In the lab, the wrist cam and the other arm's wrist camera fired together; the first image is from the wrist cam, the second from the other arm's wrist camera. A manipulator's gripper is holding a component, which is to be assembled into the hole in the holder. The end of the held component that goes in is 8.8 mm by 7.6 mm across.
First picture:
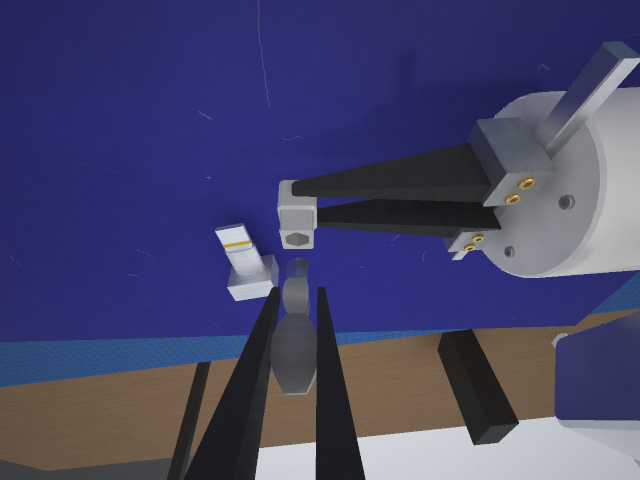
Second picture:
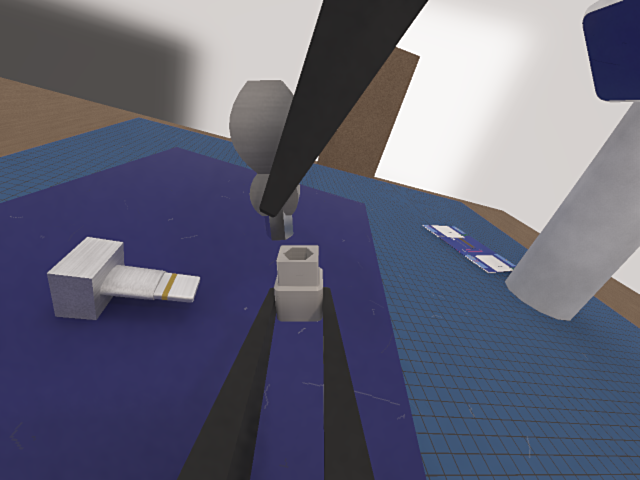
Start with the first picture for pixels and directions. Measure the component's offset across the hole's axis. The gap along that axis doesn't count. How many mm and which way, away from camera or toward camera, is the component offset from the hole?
6 mm away from the camera.
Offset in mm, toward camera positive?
-6 mm
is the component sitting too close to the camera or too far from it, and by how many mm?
too far from the camera, 6 mm
